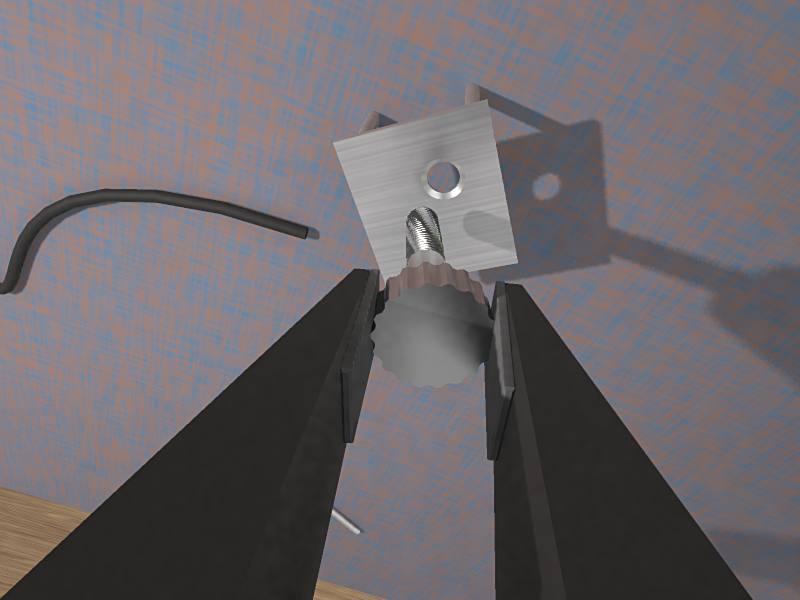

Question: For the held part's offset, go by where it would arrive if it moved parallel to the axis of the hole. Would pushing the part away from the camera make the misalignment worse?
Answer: Yes
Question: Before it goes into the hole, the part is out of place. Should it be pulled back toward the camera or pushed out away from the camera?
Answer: Pulled back
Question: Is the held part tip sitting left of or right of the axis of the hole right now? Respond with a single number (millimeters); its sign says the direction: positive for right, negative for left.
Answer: -4.6
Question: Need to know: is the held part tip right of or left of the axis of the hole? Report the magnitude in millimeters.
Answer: Left, 4.6 mm
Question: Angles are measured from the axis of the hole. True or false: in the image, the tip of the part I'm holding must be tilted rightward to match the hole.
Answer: True
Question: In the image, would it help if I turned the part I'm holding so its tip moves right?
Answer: Yes
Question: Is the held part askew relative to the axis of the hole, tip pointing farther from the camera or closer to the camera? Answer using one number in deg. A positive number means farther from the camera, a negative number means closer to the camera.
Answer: 8
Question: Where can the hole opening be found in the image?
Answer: (443, 179)
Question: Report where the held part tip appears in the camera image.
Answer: (422, 221)
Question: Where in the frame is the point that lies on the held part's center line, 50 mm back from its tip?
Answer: (429, 303)
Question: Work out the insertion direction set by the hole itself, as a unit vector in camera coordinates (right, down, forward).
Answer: [0.11, -0.59, 0.80]
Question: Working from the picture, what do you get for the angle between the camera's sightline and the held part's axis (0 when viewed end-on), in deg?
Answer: 20 degrees
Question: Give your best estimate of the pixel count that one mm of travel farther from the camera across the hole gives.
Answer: 3.0
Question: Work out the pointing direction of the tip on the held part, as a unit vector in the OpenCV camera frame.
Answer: [0.00, -0.49, 0.87]
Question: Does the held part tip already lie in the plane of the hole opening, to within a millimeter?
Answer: No
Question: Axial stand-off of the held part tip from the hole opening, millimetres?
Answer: 14.9 mm
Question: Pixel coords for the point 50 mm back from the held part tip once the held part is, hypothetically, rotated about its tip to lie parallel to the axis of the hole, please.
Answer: (404, 327)
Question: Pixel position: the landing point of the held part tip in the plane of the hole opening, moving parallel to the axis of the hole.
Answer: (425, 200)
